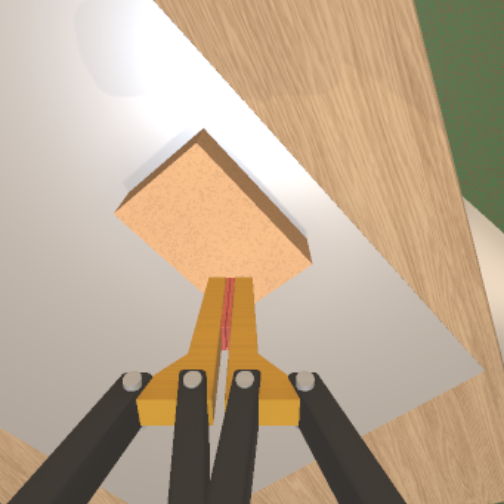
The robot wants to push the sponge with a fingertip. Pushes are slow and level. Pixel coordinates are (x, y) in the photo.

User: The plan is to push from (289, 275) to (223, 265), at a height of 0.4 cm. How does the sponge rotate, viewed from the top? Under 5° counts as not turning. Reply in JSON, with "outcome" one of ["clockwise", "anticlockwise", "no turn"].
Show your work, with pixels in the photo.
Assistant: In the photo, it goes mostly left.
The center of mass is at (218, 227). Projected to the push's height, it's at (219, 219).
The push's line passes below the center of mass.
Pushing left, below the center of mass, turns it clockwise.
Answer: {"outcome": "clockwise"}
